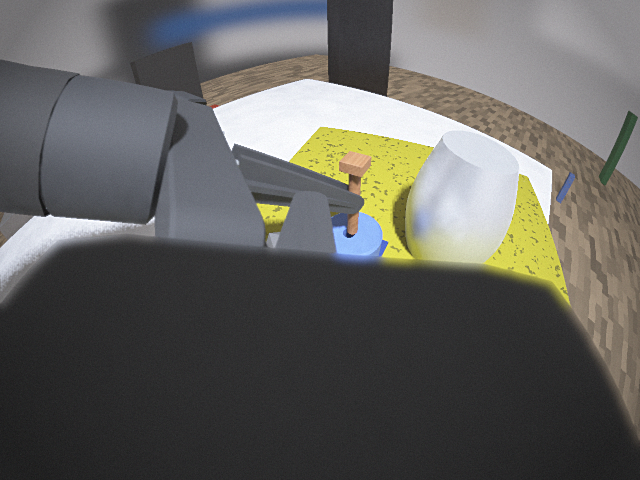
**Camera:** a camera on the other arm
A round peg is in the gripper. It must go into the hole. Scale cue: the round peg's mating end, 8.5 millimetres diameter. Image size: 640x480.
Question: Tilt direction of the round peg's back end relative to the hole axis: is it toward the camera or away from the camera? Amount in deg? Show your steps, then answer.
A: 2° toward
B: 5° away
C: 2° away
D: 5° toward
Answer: If it were straight, the round peg would be seen about 40° from end-on
It's seen about 45° from end-on
Its back end leans 45 - 40 = 5° away from the camera, so its leading end points toward the camera
Final answer: B
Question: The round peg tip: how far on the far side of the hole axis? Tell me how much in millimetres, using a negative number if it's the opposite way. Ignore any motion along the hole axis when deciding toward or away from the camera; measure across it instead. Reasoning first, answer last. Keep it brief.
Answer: Leading end at (352, 230), hole at (348, 233)
Gap along the axis ≈ 1.4 mm
Pushed straight in, it lands at (352, 231)
Its miss has a component of 1.7 px away from the camera
Scale that way ≈ 0.96 px/mm
Offset = 1.7 / 0.96 = 1.8 mm
Final answer: 1.8
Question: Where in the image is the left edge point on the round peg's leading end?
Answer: (347, 230)
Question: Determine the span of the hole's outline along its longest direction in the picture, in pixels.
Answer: 12
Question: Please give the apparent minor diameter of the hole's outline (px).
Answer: 9
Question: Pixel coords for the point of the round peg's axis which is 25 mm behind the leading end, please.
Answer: (353, 206)
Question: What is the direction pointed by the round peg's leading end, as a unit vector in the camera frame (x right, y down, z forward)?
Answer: [0.06, 0.67, 0.74]
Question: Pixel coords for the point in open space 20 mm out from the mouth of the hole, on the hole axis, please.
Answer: (349, 215)
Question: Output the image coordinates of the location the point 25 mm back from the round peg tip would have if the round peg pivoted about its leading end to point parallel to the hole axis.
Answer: (353, 208)
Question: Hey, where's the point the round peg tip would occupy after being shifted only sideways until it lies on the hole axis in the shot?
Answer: (348, 232)
